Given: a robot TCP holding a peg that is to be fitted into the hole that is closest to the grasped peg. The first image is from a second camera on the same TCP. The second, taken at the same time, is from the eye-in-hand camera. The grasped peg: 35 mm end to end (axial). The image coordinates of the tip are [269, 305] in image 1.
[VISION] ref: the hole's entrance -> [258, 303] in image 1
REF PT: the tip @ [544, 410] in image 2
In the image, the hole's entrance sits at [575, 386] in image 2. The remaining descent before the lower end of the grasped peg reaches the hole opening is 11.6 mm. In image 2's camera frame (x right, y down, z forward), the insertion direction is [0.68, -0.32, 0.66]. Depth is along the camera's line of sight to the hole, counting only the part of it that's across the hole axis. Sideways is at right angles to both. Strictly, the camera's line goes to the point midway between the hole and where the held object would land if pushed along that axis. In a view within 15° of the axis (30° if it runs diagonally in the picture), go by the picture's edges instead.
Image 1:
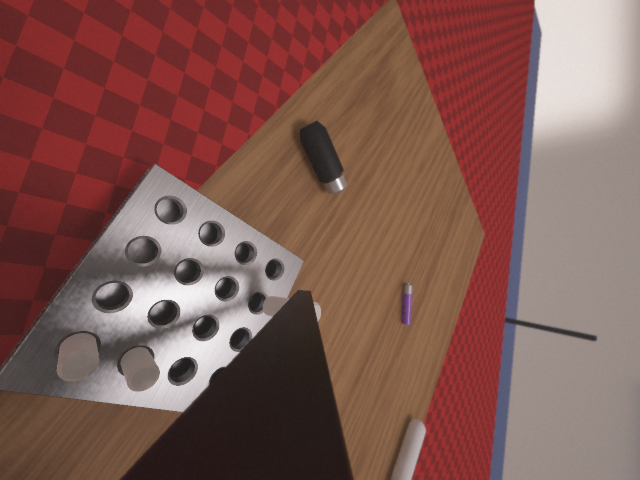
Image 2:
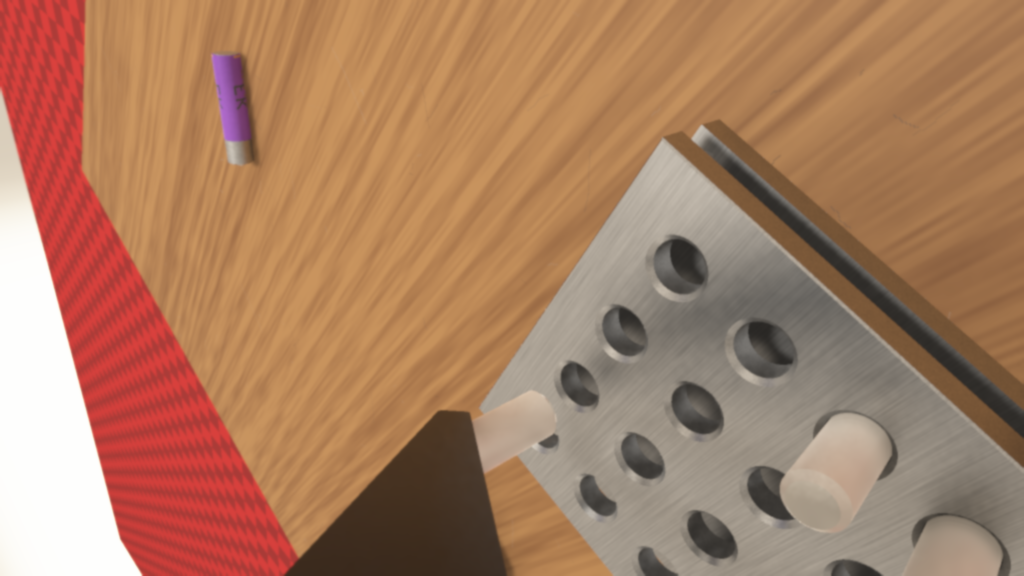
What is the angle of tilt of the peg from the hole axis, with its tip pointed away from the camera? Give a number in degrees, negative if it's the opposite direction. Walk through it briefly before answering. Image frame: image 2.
If it were straight, the peg would be seen about 51° from end-on
It's seen about 59° from end-on
Its rear end leans 59 - 51 = 8° away from the camera, so its tip points towards the camera
=> -8
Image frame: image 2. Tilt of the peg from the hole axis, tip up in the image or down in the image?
down
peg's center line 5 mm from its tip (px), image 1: [275, 306]
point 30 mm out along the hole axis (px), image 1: [287, 314]
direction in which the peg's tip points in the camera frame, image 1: [-0.78, 0.03, 0.62]
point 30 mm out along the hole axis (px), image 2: [488, 446]
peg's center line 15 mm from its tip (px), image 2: [491, 439]
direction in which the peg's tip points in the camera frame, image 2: [0.78, -0.31, 0.54]
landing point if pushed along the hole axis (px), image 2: [575, 389]
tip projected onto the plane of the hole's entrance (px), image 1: [259, 301]
